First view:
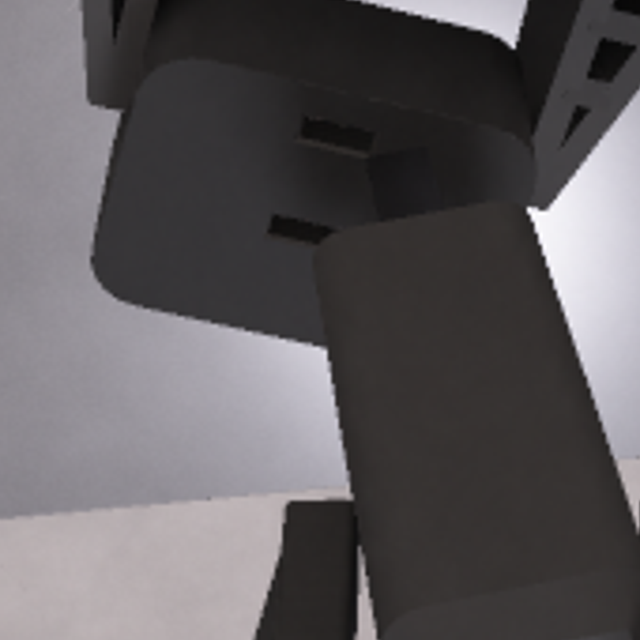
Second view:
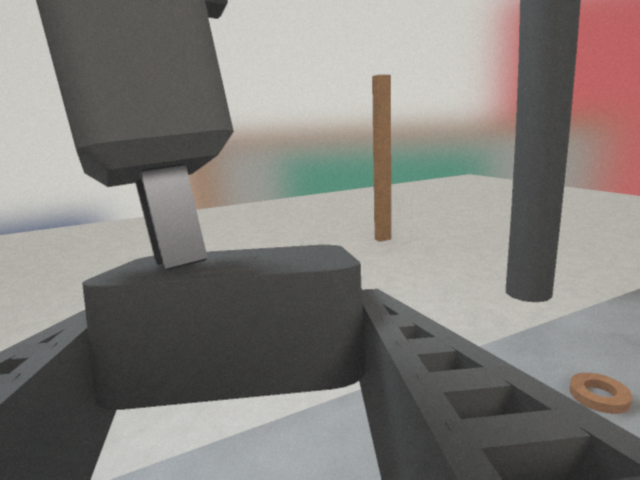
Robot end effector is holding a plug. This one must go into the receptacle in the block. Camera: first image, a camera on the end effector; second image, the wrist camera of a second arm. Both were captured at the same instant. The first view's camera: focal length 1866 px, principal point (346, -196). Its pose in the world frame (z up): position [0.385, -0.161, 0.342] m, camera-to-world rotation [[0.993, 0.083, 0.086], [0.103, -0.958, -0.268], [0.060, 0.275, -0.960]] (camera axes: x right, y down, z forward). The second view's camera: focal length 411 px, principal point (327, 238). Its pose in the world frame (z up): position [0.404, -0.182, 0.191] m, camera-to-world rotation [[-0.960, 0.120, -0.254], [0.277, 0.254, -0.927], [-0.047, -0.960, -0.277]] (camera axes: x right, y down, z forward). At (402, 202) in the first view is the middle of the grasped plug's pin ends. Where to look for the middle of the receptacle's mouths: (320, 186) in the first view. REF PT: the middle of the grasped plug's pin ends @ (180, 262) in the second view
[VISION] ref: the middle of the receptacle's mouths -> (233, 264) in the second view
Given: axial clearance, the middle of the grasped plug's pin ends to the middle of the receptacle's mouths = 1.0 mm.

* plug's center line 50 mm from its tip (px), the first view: (506, 613)
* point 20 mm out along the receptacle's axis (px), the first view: (317, 317)
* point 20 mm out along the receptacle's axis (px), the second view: (224, 145)
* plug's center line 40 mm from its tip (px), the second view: (118, 14)
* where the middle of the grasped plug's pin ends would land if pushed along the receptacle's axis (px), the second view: (180, 268)
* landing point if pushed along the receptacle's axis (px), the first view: (402, 197)
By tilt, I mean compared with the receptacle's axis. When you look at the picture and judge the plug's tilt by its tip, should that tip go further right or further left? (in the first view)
The tip should go further right.
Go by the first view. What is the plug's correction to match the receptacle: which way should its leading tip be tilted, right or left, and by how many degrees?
Right, 8 degrees
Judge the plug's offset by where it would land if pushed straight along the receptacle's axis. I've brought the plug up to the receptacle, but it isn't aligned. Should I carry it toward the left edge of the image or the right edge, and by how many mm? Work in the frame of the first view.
The left edge, 8.4 mm
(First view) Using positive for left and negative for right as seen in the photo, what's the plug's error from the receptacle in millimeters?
-8.4 mm
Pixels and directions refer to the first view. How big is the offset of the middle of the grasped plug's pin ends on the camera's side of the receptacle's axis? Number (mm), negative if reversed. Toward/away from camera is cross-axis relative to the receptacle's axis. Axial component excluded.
-1.4
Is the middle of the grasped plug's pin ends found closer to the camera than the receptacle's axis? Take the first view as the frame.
no
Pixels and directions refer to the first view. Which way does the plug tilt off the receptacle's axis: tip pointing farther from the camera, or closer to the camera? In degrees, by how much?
closer, 3°
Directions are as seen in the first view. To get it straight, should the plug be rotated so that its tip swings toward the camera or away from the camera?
Away from the camera
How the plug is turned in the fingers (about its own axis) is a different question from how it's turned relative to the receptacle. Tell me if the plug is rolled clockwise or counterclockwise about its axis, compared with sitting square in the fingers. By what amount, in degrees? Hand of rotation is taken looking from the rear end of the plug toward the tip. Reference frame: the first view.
counterclockwise, 3°
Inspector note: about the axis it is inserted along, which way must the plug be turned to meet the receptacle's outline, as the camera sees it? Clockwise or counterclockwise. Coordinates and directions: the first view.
clockwise
